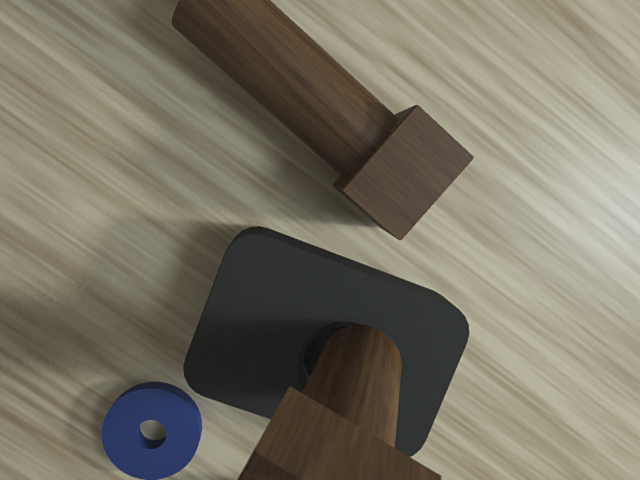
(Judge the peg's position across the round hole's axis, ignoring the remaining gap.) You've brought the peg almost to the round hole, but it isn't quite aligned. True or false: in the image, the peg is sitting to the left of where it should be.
False
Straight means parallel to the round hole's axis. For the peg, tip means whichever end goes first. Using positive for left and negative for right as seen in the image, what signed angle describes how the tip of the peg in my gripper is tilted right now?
-14°
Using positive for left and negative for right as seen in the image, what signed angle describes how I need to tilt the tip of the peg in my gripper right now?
14°
